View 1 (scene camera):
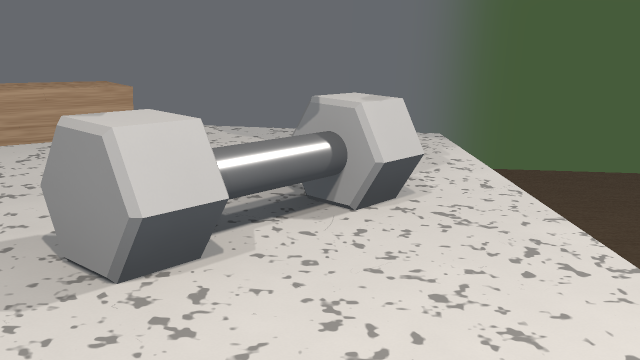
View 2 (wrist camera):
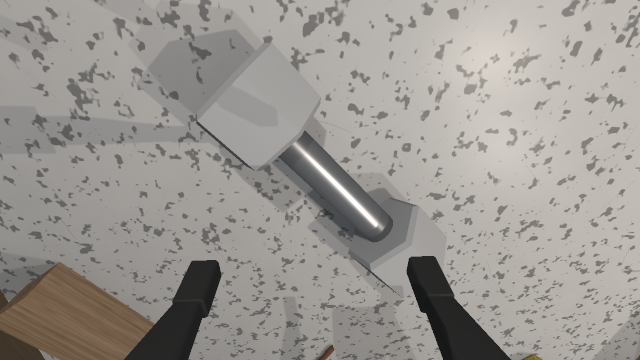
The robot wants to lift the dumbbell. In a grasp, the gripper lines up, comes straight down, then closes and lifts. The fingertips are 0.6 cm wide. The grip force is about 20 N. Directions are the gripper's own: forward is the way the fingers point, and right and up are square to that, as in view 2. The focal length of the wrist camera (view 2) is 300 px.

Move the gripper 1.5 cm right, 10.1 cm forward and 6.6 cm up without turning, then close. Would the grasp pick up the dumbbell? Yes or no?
No

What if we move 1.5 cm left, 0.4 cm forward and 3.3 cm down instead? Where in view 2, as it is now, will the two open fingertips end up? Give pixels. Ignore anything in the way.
(201, 315) and (360, 312)

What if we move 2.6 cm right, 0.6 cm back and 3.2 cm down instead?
(294, 334) and (462, 330)
